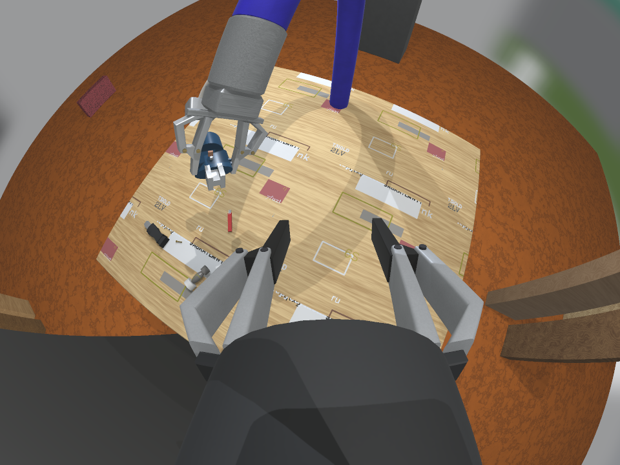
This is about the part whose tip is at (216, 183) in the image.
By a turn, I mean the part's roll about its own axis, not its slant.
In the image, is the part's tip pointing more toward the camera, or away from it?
Toward

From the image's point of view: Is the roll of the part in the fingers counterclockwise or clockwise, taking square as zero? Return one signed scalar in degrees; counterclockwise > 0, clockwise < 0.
19

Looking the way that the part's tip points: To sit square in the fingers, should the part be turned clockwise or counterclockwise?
Counterclockwise
